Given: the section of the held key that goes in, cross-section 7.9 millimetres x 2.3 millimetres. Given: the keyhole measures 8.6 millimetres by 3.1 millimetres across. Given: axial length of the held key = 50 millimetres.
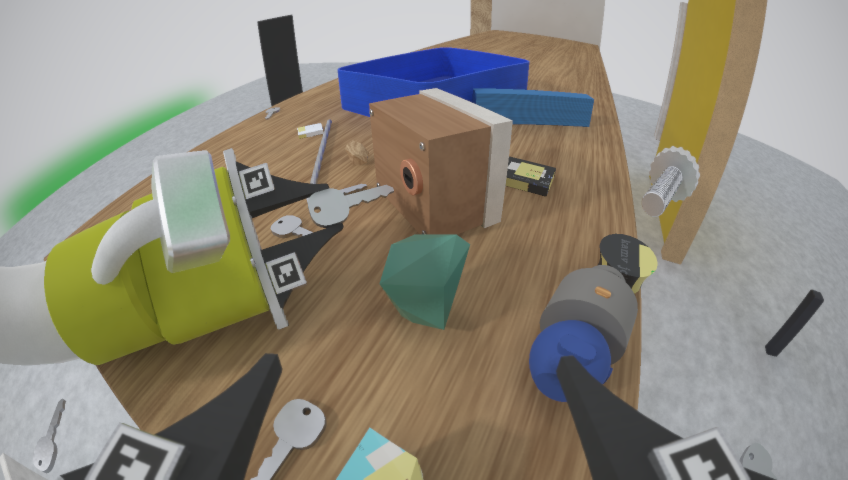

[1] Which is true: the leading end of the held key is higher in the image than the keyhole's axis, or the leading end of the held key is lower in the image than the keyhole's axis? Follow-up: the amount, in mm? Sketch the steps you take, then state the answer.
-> Tip at (393, 190), keyhole at (408, 178)
Gap along the axis ≈ 11.5 mm
Pushed straight in, it lands at (410, 184)
Its miss has a component of 7.1 px toward the bottom of the picture
Scale that way ≈ 1.67 px/mm
Offset = 7.1 / 1.67 = 4.3 mm
=> lower, 4.3 mm
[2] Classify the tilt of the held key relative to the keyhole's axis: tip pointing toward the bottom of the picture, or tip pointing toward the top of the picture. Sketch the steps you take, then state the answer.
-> Tip at (393, 190)
50 mm back along its center line: (310, 213)
If it were straight, that would be at (311, 216)
The difference has a component of 3.7 px toward the top of the picture
At about 1.83 px/mm, that's 3.7 / 1.83 = 2.0 mm
Its back end leans asin(2.0 / 50) = 2° that way, so its tip points toward the bottom of the picture
=> down
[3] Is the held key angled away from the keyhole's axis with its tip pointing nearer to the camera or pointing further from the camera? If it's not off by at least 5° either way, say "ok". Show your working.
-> If it were straight, the held key would be seen about 70° from end-on
It's seen about 69° from end-on
Its back end leans 70 - 69 = 1° nearer to the camera, so its tip points further from the camera
=> ok
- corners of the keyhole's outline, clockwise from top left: (404, 172), (411, 178), (411, 183), (405, 177)
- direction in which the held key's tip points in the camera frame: [0.87, -0.29, 0.40]
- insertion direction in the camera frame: [0.87, -0.33, 0.38]
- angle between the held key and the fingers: 3°
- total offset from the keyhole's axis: 4.2 mm
